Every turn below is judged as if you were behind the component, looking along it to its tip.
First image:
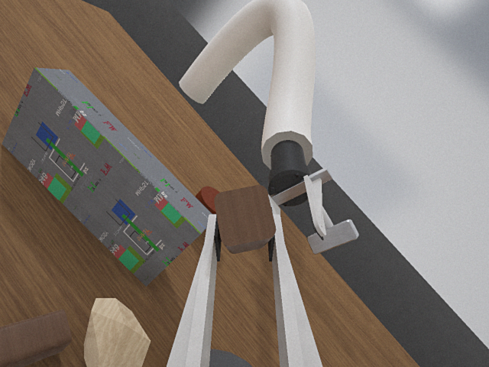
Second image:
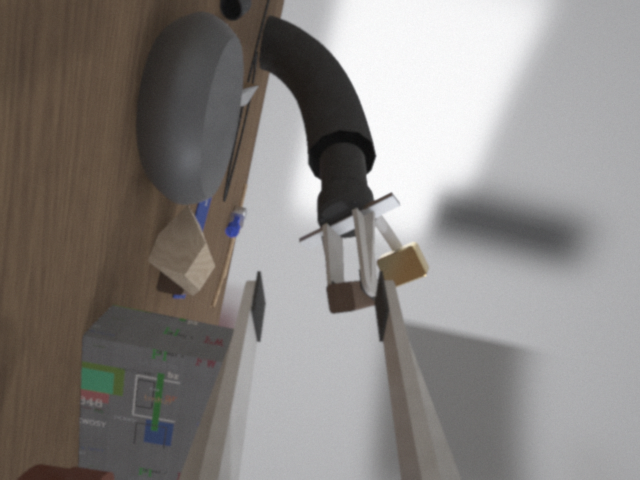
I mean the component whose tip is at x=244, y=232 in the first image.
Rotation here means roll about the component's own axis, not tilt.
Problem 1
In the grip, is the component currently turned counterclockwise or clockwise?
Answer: Counterclockwise
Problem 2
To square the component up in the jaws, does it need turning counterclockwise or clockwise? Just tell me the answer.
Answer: Clockwise
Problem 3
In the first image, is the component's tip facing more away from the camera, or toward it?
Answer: Away
